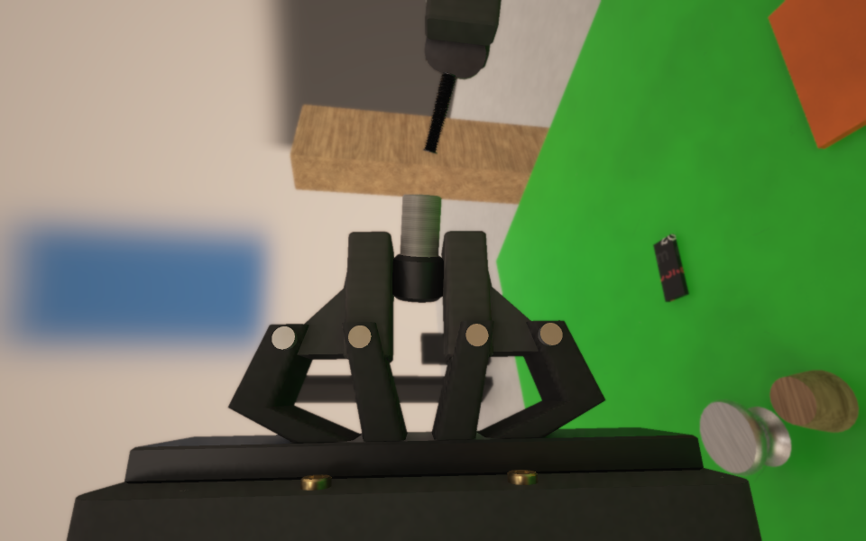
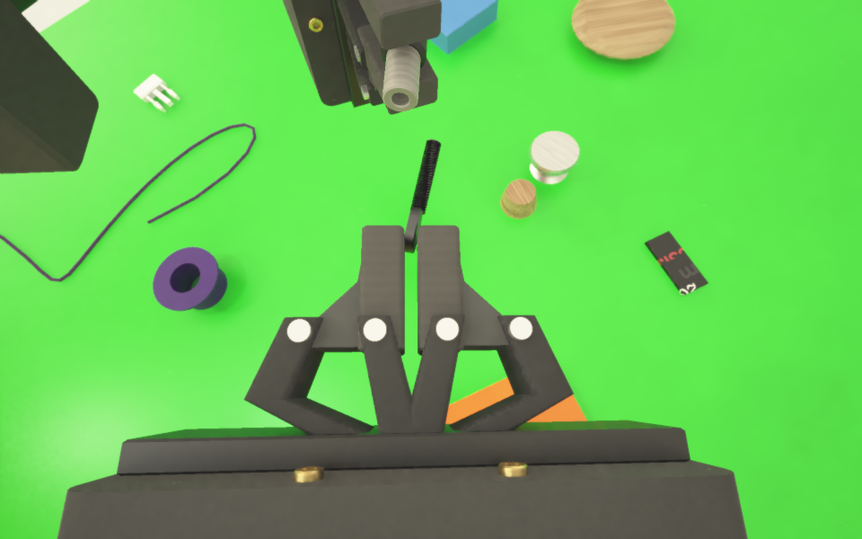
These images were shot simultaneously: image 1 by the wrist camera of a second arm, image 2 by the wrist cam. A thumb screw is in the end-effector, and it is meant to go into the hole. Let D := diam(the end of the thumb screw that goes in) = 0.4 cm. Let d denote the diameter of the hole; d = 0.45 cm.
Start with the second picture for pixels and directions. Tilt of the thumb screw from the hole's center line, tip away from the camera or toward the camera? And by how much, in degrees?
toward, 12°
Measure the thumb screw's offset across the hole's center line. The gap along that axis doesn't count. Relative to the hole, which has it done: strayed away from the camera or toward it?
away
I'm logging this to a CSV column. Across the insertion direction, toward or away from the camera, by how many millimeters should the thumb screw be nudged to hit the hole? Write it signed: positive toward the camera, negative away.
1
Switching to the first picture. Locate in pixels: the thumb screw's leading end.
(429, 152)
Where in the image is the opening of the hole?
(422, 195)
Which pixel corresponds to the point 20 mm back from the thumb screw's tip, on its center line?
(451, 66)
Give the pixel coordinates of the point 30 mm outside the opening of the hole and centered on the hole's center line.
(429, 58)
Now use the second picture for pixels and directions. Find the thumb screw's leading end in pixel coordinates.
(433, 142)
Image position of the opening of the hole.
(400, 100)
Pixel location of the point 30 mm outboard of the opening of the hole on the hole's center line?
(391, 205)
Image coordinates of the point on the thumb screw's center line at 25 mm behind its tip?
(411, 239)
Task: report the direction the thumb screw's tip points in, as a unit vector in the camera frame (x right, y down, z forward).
[0.22, -0.97, 0.14]
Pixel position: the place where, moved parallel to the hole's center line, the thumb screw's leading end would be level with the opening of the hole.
(435, 105)
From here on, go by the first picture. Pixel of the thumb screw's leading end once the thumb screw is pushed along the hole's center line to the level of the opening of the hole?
(427, 198)
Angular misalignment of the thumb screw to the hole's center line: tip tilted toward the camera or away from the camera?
away
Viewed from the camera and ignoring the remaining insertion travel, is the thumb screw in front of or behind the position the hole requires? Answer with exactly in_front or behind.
behind
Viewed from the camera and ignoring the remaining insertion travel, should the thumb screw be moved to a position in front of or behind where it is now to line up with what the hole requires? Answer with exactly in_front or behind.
in_front
